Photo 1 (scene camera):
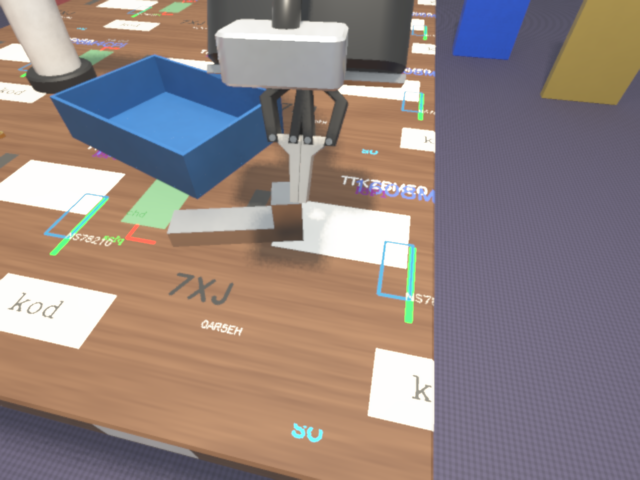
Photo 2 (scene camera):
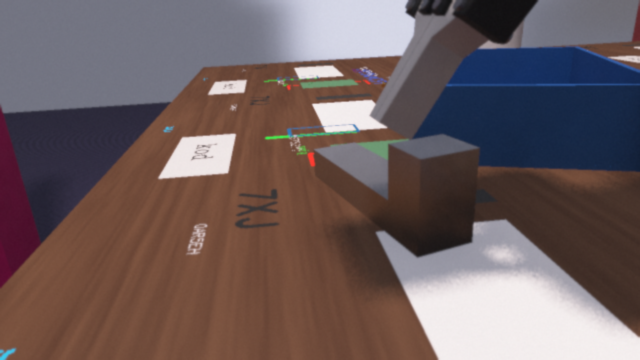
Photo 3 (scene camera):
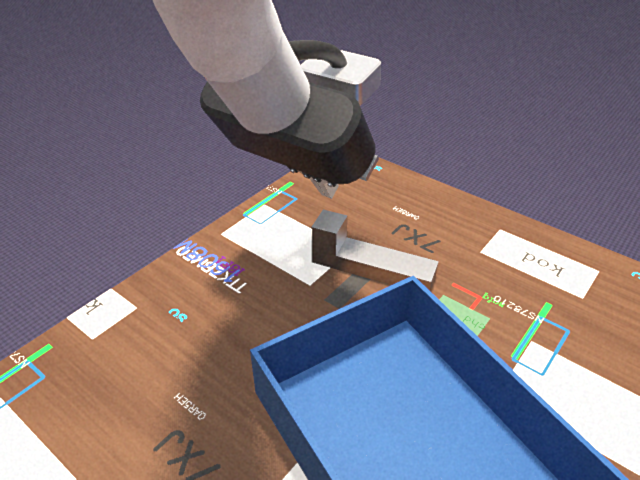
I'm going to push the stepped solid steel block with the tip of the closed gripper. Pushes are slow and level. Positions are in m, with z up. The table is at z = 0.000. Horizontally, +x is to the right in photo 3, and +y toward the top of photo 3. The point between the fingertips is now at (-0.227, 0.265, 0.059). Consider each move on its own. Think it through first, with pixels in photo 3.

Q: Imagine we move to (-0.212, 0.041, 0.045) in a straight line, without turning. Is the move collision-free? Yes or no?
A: Path of the gripper's tip: (330, 190) to (357, 400)
Height above the table: 0.059 m to 0.045 m
After 0.136 m, a finger hits the tray at (344, 307).
Answer: No

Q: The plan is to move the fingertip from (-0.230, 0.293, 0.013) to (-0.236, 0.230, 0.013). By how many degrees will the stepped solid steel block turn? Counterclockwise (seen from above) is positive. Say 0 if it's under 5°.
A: Center of mass: (362, 254)
Path: (326, 211) to (321, 250)
Looking along the push, its line passes 0.040 m right of the center of mass.
Pushing on the right turns it counterclockwise.
Answer: 49

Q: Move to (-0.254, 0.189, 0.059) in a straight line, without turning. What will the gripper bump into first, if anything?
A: Path of the gripper's tip: (330, 190) to (300, 241)
Height above the table: 0.059 m to 0.059 m
Nothing is in the way.
Answer: Nothing
